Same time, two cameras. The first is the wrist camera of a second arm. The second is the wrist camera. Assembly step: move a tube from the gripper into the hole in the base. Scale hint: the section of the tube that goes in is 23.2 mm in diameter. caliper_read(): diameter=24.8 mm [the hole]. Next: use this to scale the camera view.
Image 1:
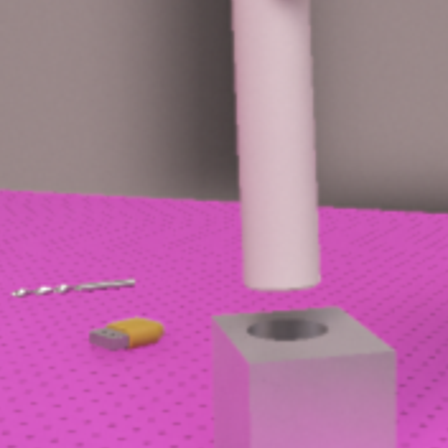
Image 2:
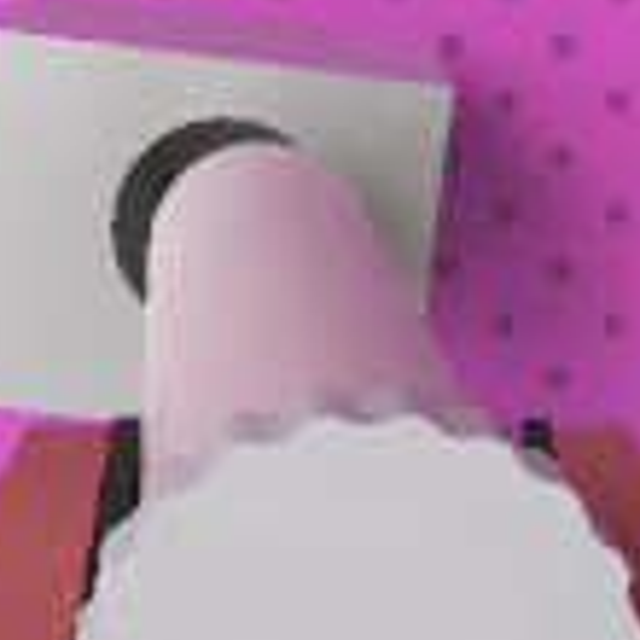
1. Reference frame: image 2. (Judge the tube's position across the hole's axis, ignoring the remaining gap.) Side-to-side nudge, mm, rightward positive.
-4 mm

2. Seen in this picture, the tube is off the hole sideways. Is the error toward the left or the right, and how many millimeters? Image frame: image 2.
Toward the right, 4 mm

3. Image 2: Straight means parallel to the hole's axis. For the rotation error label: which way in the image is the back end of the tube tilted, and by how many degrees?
Right, 3.8°

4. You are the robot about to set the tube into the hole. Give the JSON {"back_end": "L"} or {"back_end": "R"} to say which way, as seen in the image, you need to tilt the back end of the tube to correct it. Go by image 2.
{"back_end": "L"}
